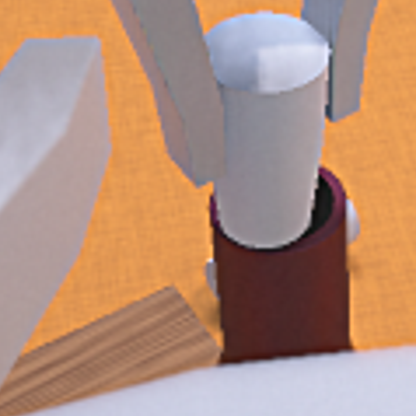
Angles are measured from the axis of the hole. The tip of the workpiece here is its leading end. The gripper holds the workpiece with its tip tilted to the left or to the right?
The tip is tilted to the left.

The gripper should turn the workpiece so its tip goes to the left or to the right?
So the tip goes to the right.

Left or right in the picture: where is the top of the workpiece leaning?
Right

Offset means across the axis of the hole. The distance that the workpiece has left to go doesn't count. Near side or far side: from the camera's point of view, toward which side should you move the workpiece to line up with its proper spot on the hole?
Far side

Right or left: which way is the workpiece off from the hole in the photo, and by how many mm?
Left, 3 mm

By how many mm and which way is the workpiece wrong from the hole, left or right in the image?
3 mm left
